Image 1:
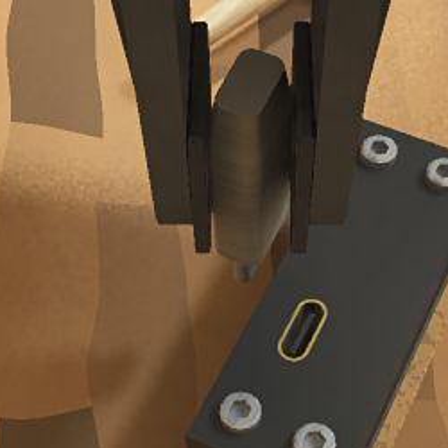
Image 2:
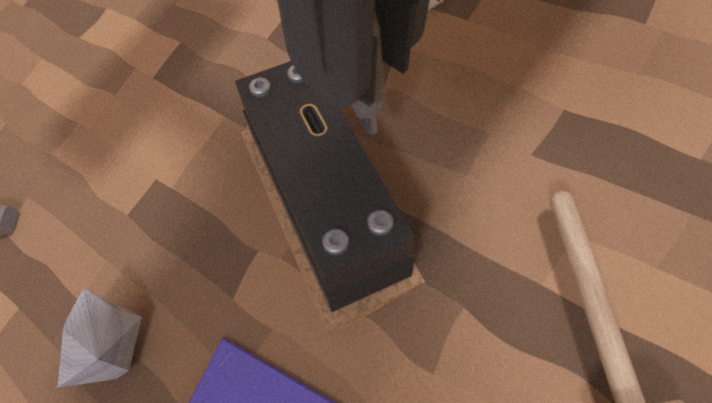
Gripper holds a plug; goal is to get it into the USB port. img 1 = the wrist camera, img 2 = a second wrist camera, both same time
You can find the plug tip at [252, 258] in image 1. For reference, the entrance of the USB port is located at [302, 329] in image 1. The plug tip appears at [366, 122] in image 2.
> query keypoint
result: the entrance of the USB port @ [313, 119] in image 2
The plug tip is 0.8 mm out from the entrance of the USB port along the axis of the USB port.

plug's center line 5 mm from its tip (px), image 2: [364, 107]
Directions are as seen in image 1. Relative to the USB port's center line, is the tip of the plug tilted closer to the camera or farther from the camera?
farther
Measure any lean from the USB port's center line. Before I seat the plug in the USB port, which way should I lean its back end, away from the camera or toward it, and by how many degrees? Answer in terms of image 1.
Away from the camera, by 5 degrees.
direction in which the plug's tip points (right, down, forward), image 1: [0.01, 0.34, 0.94]
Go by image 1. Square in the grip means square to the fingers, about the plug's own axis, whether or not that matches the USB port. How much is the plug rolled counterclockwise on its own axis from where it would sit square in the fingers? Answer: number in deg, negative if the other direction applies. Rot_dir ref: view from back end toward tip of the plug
-25
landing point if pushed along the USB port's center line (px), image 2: [366, 124]
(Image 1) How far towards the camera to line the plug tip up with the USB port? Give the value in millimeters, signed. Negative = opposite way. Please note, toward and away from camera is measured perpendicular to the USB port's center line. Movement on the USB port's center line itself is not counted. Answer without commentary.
10.4
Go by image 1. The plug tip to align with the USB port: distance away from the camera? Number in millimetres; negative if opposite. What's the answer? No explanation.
-10.4
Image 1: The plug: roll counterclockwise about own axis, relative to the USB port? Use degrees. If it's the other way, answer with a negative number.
1
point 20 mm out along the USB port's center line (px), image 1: [311, 234]
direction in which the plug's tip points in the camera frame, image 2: [0.10, 0.55, 0.83]
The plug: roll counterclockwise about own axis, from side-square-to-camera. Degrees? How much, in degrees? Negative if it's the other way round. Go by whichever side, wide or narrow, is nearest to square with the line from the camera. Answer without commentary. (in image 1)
-25
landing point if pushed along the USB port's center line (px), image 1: [252, 261]
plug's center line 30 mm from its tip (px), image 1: [250, 106]
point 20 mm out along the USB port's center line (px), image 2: [302, 55]
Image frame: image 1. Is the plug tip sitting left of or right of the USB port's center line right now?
left
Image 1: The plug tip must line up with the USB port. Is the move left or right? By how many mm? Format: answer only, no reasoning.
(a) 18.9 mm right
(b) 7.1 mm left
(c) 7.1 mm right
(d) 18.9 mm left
c
